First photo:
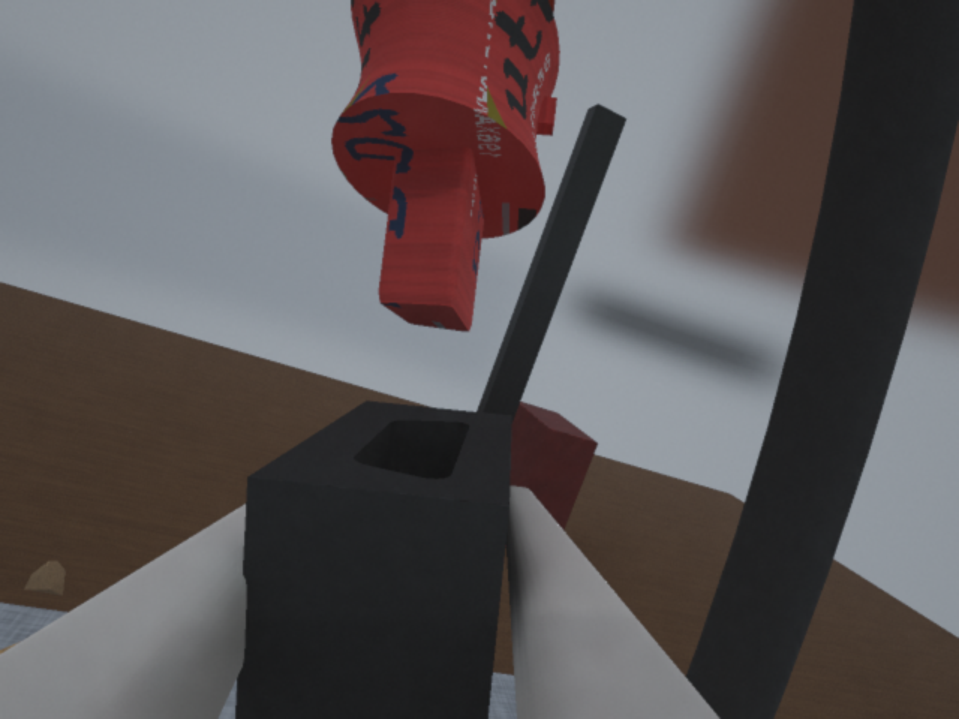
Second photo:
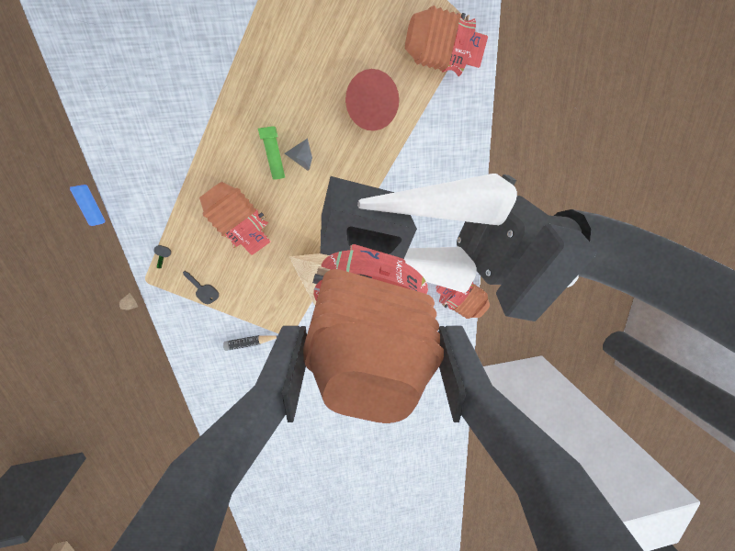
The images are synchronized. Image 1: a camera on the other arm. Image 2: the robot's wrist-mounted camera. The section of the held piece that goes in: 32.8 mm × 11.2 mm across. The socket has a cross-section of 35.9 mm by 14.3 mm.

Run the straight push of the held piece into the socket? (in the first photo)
Not yet. Swing the held piece's back end 2 degrees left and 9 degrees towards the camera, pivoting on its tip. Then push it straight in.
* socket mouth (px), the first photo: (418, 441)
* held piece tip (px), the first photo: (429, 318)
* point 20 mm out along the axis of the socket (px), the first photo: (428, 317)
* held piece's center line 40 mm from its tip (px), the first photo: (458, 74)
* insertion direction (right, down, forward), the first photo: [-0.09, 0.99, 0.10]
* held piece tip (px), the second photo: (376, 259)
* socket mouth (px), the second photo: (372, 241)
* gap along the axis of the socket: 20.0 mm
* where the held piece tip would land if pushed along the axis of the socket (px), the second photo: (372, 241)
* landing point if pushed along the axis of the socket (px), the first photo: (419, 441)
